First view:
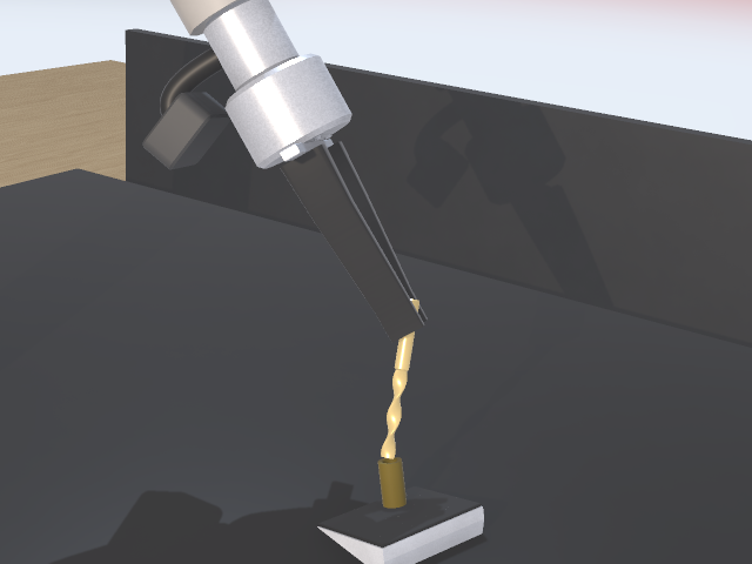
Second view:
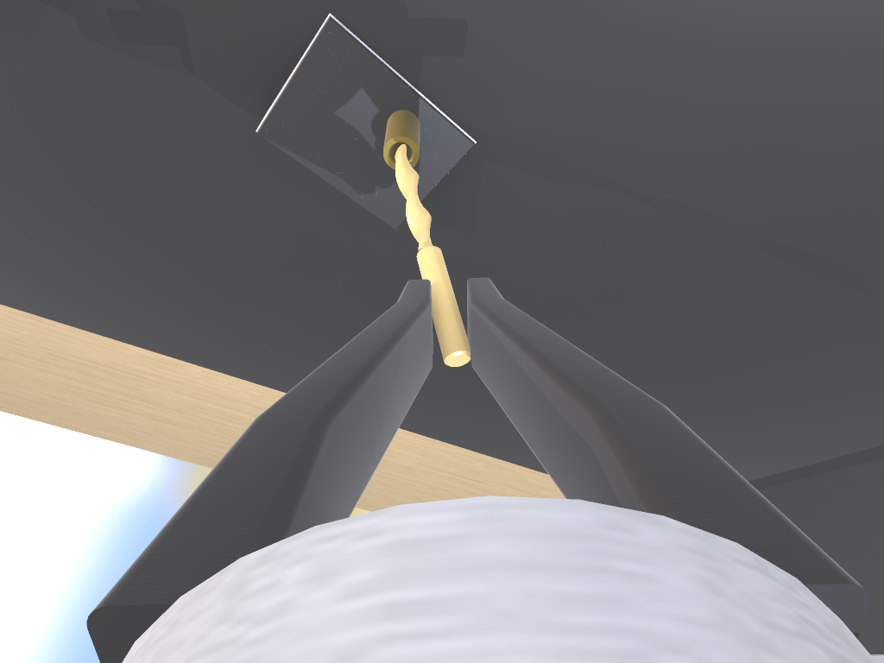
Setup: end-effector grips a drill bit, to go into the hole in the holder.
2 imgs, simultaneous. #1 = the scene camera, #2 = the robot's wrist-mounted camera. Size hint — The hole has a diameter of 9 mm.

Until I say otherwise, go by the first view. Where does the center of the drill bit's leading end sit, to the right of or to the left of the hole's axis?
left

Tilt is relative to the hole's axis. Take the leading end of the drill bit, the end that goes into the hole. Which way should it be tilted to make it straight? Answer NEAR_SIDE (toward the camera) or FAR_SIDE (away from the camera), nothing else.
FAR_SIDE

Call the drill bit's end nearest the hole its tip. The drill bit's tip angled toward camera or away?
toward

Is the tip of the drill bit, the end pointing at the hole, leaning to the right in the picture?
No

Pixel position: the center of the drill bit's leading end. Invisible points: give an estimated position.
(387, 457)

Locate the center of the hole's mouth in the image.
(389, 460)

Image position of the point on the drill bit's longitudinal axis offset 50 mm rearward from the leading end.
(400, 374)

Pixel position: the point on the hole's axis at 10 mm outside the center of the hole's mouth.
(387, 444)

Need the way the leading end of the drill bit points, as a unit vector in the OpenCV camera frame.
[-0.16, 0.99, -0.03]

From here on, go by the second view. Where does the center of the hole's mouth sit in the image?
(401, 154)

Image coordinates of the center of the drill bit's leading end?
(400, 153)

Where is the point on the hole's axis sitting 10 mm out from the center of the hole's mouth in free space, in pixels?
(400, 165)

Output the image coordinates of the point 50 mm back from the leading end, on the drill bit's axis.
(427, 247)

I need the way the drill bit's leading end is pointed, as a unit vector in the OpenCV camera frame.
[-0.22, -0.83, 0.52]

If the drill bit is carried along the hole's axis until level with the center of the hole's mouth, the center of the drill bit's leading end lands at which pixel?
(400, 151)

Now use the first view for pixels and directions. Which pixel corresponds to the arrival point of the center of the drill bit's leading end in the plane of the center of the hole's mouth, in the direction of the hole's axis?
(387, 460)

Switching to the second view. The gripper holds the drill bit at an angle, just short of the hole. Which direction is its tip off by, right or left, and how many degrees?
Left, 13.5 degrees

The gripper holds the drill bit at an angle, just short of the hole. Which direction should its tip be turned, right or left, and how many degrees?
Right, 13.5 degrees
